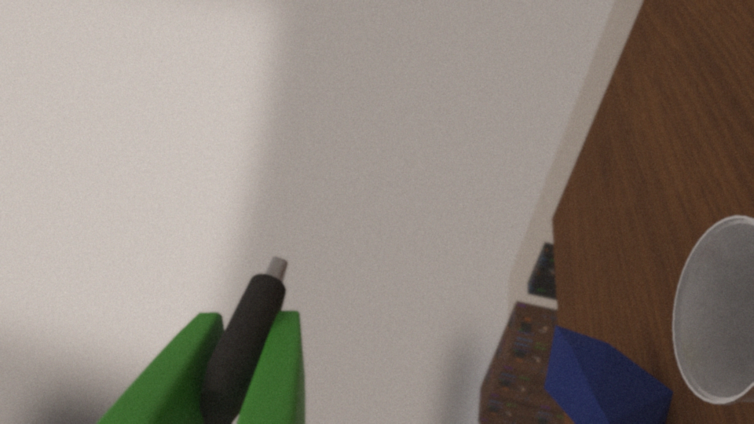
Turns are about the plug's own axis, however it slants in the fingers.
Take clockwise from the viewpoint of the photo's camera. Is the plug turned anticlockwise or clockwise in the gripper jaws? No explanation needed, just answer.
clockwise
